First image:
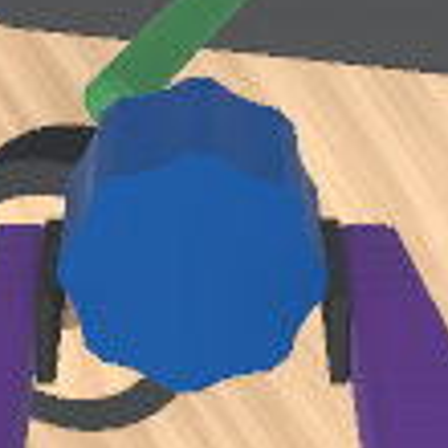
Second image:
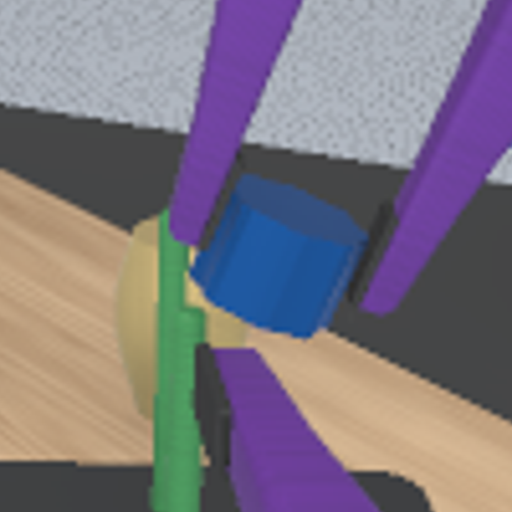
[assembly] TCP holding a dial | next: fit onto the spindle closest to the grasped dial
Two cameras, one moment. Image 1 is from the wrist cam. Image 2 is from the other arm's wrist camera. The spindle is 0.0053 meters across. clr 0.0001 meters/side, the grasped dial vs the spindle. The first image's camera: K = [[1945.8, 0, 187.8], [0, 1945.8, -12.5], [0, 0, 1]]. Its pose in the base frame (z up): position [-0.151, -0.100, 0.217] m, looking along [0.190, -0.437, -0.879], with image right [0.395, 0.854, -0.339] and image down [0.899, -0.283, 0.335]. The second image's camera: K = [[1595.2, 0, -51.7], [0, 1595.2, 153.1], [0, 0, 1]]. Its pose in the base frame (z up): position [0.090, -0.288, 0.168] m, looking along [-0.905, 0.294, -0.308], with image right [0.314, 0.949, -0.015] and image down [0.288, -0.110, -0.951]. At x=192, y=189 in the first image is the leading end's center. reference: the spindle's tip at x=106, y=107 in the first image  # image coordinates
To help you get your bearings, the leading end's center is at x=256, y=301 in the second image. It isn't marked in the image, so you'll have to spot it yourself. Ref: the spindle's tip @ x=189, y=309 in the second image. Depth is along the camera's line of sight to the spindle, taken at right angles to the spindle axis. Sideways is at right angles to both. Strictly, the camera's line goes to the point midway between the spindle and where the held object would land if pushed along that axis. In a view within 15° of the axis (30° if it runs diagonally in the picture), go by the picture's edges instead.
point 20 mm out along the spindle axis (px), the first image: x=13, y=203
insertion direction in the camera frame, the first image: [0.34, -0.33, 0.88]
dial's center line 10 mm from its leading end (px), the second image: x=283, y=242
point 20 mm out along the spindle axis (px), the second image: x=194, y=184
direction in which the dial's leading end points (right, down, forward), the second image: [-0.32, 0.89, 0.32]
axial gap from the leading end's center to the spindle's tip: 3.7 mm
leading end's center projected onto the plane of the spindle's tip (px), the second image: x=255, y=324
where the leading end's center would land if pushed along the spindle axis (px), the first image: x=206, y=171

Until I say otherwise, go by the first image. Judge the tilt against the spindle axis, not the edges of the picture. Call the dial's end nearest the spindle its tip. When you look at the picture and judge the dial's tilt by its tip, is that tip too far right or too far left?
The tip is too far left.

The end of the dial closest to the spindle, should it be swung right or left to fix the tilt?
It should be swung right.

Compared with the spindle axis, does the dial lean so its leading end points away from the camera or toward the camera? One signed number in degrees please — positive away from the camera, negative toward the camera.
12.5
